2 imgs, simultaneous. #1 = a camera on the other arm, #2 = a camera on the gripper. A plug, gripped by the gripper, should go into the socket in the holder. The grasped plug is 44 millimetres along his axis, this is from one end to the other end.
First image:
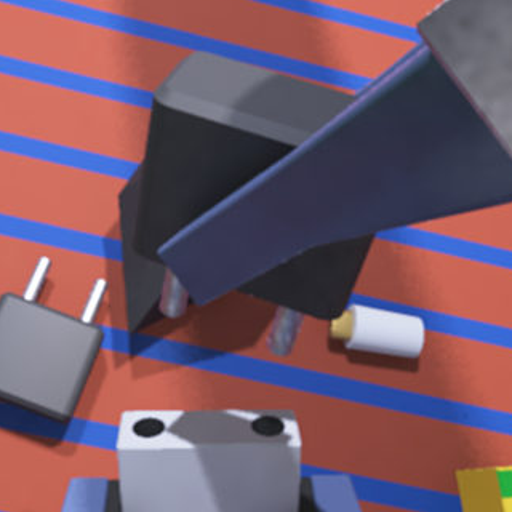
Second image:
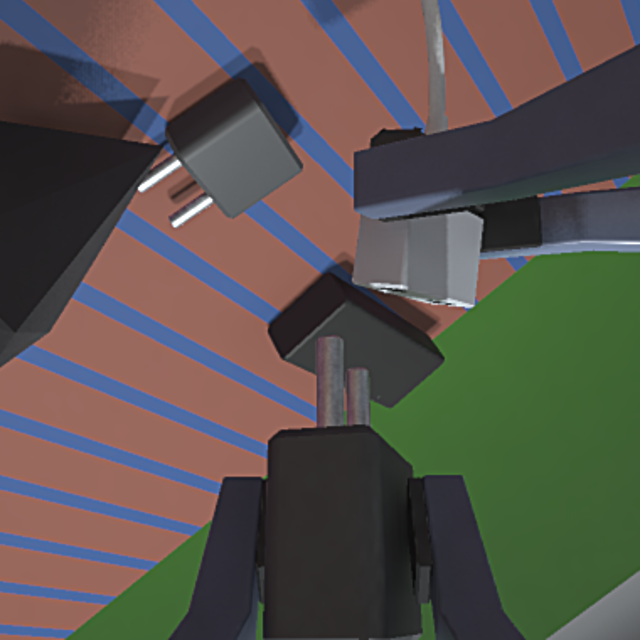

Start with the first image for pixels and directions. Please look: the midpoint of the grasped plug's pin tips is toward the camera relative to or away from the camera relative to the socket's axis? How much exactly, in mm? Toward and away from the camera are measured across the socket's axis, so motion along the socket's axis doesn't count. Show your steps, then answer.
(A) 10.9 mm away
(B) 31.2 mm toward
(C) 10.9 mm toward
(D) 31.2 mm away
The first image: leading end at (224, 328), socket at (208, 426)
The second image: leading end at (344, 355), socket at (416, 296)
Let g be the gap along the axis, d the offset away from the first image's camera, and s the offset to the right in the first image
s ≈ 2.9 mm
In the first image it looks 15.7 mm out along the axis: 0.8 g + 0.59 d - 0.01 s = 15.7
In the second image it looks -11.1 mm across the axis (right is positive): -0.9 d - 0.44 s = -11.1
Solving: g = 11.6 mm, d = 10.9 mm
Final answer: A
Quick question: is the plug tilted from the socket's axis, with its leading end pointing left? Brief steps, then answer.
Leading end at (224, 328)
30 mm back along its center line: (264, 184)
If it were straight, that would be at (222, 156)
The difference has a component of 38.8 px right
At about 6.74 px/mm, that's 38.8 / 6.74 = 5.8 mm
Its tail end leans asin(5.8 / 30) = 11° that way, so its leading end points left
Final answer: yes
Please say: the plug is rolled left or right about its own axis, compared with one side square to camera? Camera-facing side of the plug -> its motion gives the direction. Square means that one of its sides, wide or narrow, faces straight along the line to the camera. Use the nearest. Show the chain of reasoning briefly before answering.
Across its leading end, its midline runs from (160, 306) to (290, 352)
Square to the camera, that would run from (158, 310) to (291, 348)
So it's rolled about 5° left
Final answer: left
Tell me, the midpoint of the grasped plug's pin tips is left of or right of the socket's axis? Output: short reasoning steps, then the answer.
Leading end at (224, 328), socket at (208, 426)
Gap along the axis ≈ 11.4 mm
Pushed straight in, it lands at (225, 387)
Its miss has a component of 17.5 px right
Scale that way ≈ 6.02 px/mm
Offset = 17.5 / 6.02 = 2.9 mm
Final answer: right
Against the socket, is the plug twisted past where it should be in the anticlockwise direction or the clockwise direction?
clockwise
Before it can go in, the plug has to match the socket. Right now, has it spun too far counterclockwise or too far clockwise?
clockwise
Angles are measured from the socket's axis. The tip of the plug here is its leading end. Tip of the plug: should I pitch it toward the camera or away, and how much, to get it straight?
Toward, 17°
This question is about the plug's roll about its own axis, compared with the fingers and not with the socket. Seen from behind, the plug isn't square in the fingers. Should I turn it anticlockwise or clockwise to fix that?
clockwise
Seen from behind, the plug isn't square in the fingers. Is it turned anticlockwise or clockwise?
anticlockwise
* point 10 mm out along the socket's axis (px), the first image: (207, 372)
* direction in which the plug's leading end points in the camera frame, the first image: [-0.16, 0.79, 0.59]
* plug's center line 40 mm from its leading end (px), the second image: (349, 618)
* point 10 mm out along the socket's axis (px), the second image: (410, 356)
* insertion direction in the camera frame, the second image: [0.14, -0.98, 0.15]
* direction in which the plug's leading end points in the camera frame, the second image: [0.00, -0.89, 0.46]
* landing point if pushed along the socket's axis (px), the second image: (352, 289)
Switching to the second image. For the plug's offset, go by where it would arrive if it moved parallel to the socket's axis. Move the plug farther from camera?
No
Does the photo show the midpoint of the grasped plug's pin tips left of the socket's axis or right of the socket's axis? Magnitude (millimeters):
left, 11.0 mm
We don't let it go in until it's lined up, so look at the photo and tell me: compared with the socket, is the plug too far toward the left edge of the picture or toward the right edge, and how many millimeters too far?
Toward the left edge, 11.0 mm
